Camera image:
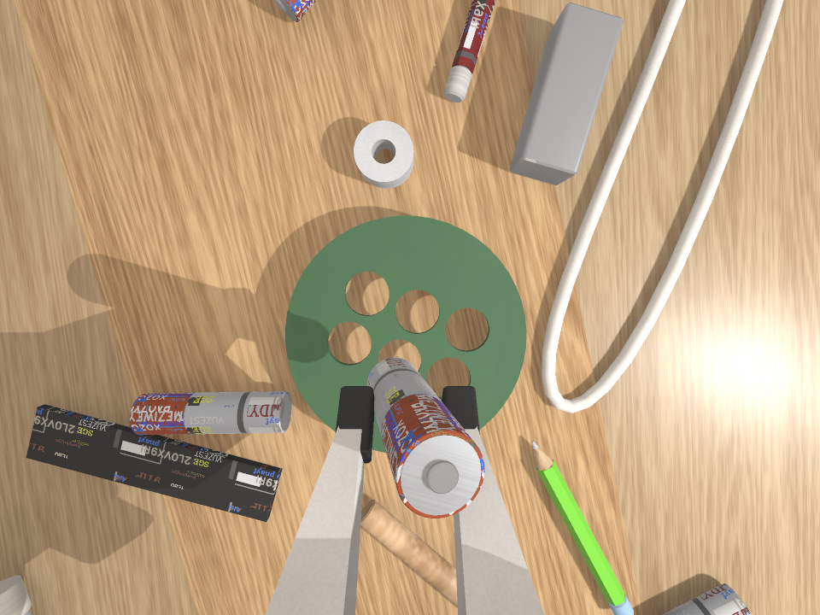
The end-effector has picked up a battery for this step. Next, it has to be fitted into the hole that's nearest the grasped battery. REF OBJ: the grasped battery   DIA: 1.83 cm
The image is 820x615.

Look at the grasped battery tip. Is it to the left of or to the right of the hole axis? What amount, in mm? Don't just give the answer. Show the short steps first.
Tip at (393, 382), hole at (399, 361)
Gap along the axis ≈ 33.0 mm
Pushed straight in, it lands at (396, 361)
Its miss has a component of 2.5 px to the left
Scale that way ≈ 2.31 px/mm
Offset = 2.5 / 2.31 = 1.1 mm
So: left, 1.1 mm

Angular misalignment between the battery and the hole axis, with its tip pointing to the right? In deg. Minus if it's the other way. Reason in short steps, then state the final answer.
Tip at (393, 382)
50 mm back along its center line: (424, 443)
If it were straight, that would be at (382, 443)
The difference has a component of 41.8 px to the right
At about 4.31 px/mm, that's 41.8 / 4.31 = 9.7 mm
Its rear end leans asin(9.7 / 50) = 11° that way, so its tip points to the left
So: -11

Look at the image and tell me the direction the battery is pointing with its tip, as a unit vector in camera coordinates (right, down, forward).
[-0.20, -0.09, 0.98]
